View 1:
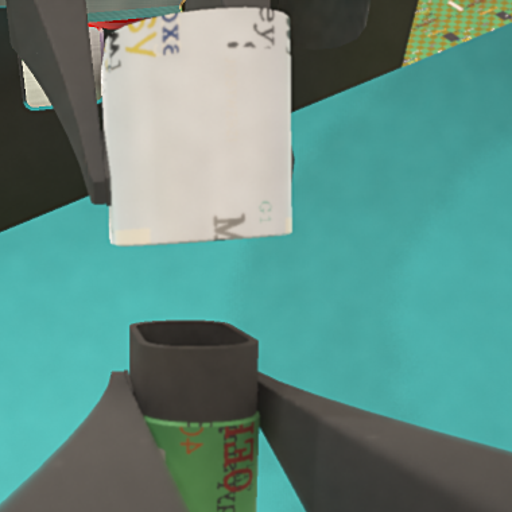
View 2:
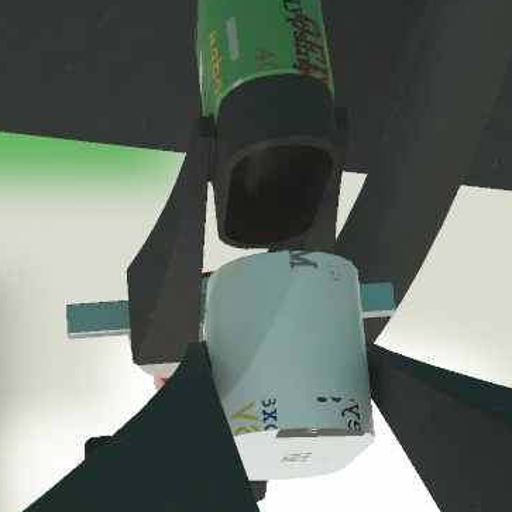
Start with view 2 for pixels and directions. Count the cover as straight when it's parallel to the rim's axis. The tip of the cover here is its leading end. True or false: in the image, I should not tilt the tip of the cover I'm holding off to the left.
False
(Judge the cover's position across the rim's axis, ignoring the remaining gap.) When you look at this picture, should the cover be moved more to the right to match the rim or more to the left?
right
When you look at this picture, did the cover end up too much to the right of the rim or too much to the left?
left
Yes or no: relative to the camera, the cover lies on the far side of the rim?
Yes
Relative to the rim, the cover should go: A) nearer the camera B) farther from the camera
A
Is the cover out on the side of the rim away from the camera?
Yes
